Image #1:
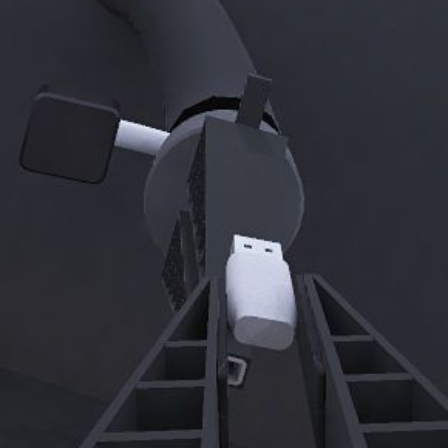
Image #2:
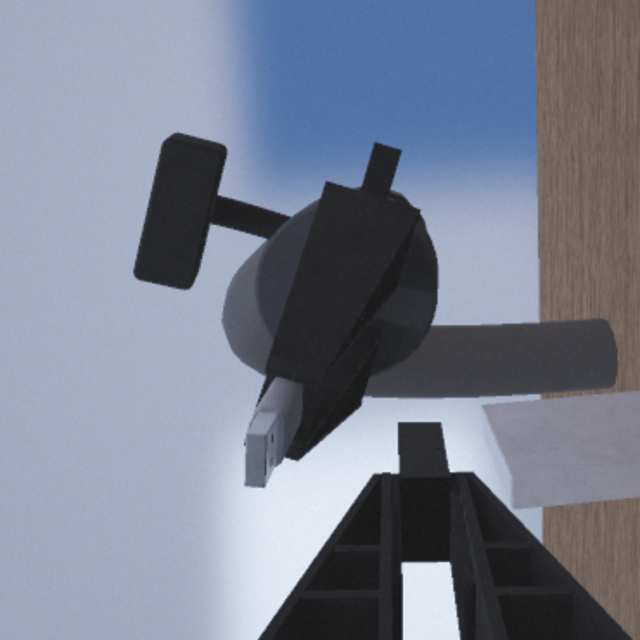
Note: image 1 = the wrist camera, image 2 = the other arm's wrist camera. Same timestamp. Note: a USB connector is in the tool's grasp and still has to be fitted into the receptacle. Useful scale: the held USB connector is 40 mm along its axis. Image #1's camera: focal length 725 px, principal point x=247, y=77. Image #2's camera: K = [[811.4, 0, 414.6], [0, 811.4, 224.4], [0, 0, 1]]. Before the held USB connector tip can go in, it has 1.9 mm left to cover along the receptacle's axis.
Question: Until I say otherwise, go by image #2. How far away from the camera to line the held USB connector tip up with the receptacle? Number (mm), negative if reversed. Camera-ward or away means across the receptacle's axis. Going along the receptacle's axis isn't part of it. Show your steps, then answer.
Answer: Image #2: leading end at x=255, y=460, receptacle at x=419, y=459
Image #1: leading end at x=255, y=247, receptacle at x=216, y=366
Let g be the gap along the axis, d the offset away from image #2's camera, and s the offset to the right in image #2
s ≈ -33.6 mm
In image #2 it looks 2.9 mm out along the axis: 0.43 g - 0.88 d - 0.2 s = 2.9
In image #1 it looks -28.0 mm out along the axis: 0.48 g + 0.1 d + 0.87 s = -28.0
Solving: g = 1.5 mm, d = 5.1 mm
=> -5.1
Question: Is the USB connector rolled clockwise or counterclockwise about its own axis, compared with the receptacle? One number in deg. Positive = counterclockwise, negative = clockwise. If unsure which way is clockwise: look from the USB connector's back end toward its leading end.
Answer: 3
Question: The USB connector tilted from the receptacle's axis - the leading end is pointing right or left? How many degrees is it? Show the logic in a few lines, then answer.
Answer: Leading end at x=255, y=460
30 mm back along its center line: x=283, y=408
If it were straight, that would be at x=274, y=405
The difference has a component of 8.9 px right
At about 4.12 px/mm, that's 8.9 / 4.12 = 2.2 mm
Its back end leans asin(2.2 / 30) = 4° that way, so its leading end points left
=> Left, 4°
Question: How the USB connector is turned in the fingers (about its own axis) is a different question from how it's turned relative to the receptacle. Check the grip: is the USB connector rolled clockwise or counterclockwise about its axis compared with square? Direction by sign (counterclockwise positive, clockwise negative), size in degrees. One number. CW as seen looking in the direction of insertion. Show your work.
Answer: Across its leading end, its midline runs from x=244, y=460 to x=266, y=461
Square in the fingers, that would run from x=245, y=457 to x=265, y=464
So it's rolled about 13° clockwise
=> -13
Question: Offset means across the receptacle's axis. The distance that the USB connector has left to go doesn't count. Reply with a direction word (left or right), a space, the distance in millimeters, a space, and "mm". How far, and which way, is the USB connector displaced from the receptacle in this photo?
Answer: left 33.6 mm
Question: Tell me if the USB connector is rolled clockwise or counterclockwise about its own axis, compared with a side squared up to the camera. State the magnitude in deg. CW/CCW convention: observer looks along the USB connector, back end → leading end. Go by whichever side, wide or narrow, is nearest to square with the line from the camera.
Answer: Clockwise, 25°
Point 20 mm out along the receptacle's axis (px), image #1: x=215, y=411
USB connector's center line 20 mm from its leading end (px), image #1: x=259, y=284
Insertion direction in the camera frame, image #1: [-0.03, -0.12, 0.99]
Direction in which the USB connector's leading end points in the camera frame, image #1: [-0.03, -0.19, 0.98]
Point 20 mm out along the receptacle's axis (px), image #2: x=416, y=420
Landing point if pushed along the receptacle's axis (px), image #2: x=253, y=465
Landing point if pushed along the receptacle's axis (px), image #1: x=255, y=244
